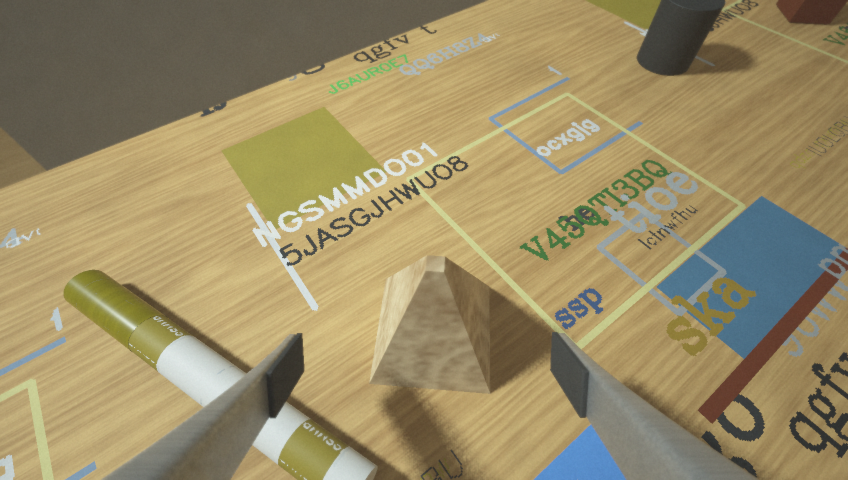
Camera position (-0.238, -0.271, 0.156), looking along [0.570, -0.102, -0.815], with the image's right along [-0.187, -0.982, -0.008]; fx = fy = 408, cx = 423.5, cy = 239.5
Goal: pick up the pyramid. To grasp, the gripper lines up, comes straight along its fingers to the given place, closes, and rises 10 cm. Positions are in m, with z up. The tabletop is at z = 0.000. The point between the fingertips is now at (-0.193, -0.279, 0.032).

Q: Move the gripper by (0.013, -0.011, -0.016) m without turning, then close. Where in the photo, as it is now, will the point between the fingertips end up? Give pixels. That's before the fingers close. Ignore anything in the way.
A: (450, 328)

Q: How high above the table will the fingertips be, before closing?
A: 0.016 m

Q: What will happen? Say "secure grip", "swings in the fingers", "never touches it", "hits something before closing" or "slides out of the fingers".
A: secure grip

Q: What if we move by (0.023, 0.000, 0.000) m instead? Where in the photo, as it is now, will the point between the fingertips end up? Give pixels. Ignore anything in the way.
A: (414, 286)

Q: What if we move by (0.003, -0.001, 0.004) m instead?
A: (429, 337)
